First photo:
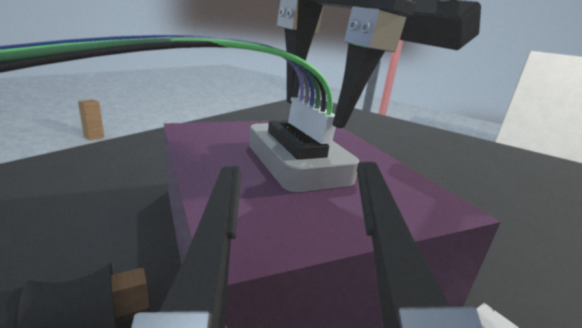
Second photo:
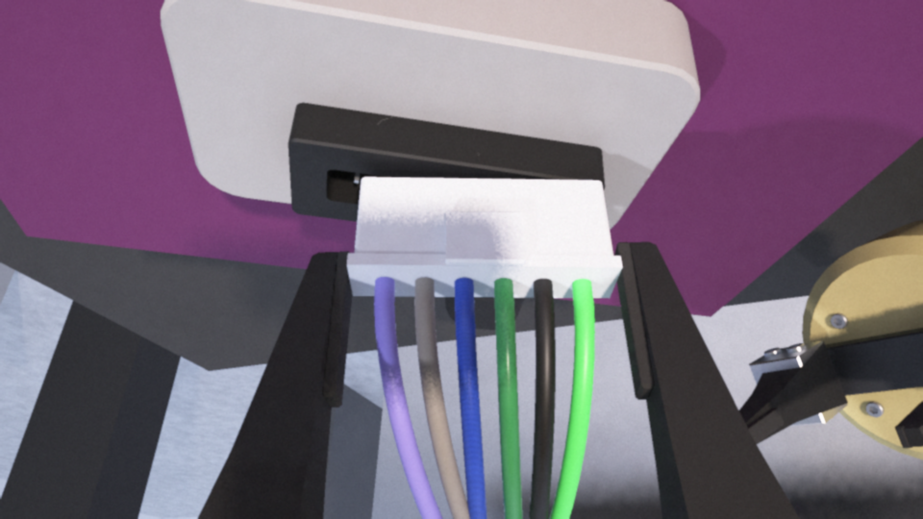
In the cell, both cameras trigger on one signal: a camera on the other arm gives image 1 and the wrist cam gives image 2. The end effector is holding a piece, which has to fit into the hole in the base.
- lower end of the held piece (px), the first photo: [308, 132]
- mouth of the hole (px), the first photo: [296, 132]
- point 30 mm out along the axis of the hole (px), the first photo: [302, 86]
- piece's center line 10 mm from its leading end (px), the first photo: [311, 117]
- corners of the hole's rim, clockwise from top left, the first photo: [279, 123], [291, 122], [317, 142], [303, 143]
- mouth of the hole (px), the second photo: [442, 200]
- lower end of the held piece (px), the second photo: [481, 194]
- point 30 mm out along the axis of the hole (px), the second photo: [431, 363]
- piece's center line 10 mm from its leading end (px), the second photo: [482, 243]
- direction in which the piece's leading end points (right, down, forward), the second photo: [-0.01, -0.83, 0.56]
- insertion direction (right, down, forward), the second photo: [0.04, -0.86, 0.51]
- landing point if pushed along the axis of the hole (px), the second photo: [481, 186]
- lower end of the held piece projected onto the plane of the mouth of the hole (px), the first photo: [308, 134]

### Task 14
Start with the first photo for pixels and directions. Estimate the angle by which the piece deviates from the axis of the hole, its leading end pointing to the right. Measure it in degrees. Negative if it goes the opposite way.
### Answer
-5

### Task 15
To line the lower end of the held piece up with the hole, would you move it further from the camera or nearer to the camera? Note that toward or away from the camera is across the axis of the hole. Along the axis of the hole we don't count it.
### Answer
further

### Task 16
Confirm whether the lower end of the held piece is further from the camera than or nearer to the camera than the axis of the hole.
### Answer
nearer

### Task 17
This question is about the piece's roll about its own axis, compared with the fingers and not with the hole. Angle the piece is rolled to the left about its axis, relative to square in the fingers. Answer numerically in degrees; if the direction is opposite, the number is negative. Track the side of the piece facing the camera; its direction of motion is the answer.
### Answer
4

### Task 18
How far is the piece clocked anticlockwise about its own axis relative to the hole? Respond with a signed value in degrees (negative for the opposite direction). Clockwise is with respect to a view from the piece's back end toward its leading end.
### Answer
8

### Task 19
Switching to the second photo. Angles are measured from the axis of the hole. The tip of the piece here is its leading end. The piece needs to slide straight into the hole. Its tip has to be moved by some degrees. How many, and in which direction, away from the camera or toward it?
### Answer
4 degrees, toward the camera.
